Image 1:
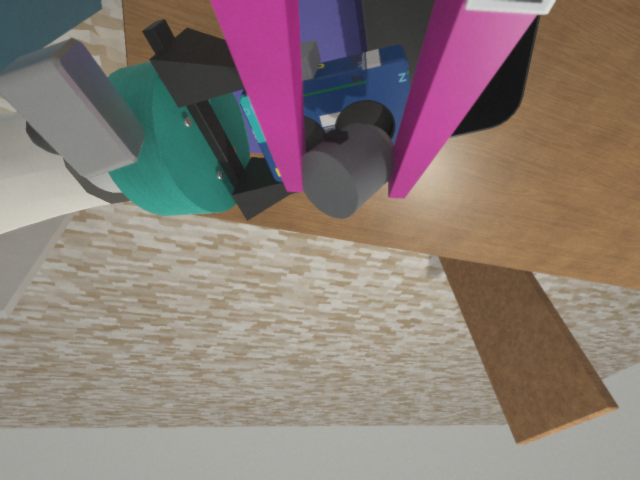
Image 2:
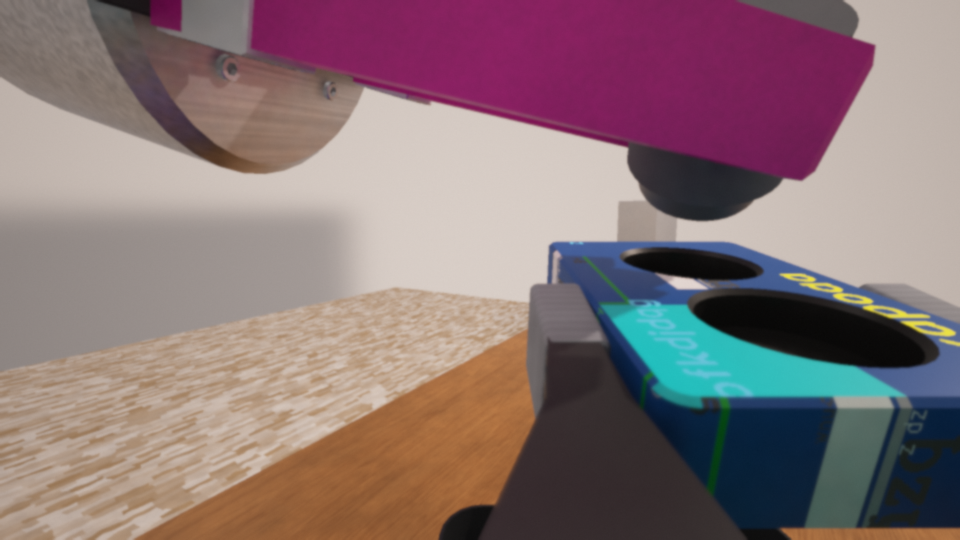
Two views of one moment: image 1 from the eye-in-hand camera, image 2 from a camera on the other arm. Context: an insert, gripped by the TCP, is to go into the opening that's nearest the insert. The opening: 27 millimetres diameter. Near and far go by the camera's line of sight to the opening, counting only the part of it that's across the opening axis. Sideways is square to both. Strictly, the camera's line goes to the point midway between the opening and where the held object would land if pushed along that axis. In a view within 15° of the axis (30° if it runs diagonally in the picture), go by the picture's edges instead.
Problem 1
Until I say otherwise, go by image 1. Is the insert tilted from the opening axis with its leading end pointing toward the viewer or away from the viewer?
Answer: Away
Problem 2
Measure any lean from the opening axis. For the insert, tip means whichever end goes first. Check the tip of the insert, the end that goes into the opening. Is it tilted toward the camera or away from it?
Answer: Away from it
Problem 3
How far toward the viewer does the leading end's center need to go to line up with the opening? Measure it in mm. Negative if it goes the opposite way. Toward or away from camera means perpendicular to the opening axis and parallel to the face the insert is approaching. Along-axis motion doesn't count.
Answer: +1
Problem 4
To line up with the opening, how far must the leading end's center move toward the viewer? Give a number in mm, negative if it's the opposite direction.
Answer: +1
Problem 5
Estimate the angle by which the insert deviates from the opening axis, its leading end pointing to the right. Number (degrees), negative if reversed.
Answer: +34.2
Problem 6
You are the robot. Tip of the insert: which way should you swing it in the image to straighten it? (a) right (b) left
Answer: b
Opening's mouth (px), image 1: (364, 129)
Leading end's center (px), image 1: (372, 149)
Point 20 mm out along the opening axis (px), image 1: (365, 153)
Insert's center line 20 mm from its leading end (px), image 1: (346, 170)
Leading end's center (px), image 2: (694, 185)
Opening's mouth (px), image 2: (686, 261)
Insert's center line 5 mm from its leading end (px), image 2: (699, 167)
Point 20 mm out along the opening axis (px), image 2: (700, 170)
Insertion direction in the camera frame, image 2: [0.00, 0.96, 0.28]
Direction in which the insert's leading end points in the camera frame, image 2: [0.17, 0.64, 0.75]
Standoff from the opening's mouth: 16 mm
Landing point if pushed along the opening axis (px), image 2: (684, 257)
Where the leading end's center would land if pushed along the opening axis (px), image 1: (371, 129)
